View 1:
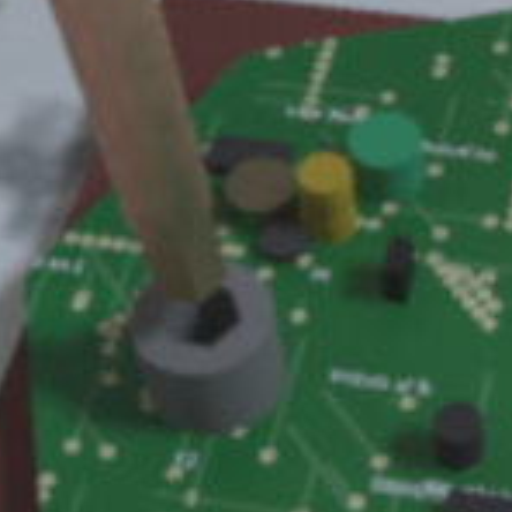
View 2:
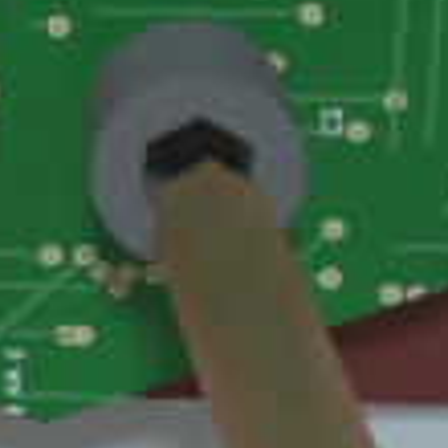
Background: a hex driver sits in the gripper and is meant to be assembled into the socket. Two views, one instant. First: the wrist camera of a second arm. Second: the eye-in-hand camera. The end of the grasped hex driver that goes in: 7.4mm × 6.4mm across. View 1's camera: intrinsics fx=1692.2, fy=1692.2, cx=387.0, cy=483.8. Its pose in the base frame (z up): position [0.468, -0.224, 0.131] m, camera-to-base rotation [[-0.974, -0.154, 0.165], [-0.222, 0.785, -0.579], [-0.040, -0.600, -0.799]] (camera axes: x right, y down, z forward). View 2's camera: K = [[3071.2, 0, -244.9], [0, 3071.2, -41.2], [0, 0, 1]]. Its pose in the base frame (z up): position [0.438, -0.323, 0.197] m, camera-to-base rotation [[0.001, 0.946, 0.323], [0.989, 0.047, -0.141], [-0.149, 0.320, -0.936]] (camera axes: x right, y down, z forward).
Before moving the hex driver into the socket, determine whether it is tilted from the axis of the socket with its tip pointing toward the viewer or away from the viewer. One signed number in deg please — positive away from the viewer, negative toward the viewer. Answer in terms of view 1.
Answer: 3.9
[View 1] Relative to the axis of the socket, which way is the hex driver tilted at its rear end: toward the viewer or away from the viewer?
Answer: Toward
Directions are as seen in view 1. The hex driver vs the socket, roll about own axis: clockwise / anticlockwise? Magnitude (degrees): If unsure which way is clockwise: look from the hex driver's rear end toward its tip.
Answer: Anticlockwise, 0.6 deg
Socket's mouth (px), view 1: [200, 314]
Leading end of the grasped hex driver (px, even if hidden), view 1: [189, 274]
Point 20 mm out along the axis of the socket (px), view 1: [162, 164]
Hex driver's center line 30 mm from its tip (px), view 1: [115, 38]
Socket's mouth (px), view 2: [197, 173]
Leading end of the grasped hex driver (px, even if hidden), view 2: [206, 212]
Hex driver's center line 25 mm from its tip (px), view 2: [280, 402]
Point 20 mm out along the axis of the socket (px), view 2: [225, 312]
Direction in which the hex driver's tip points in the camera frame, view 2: [-0.02, -0.32, 0.95]
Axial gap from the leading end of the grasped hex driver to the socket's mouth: 5.9 mm
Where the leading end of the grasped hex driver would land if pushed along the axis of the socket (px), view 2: [198, 174]
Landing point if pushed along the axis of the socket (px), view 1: [199, 315]
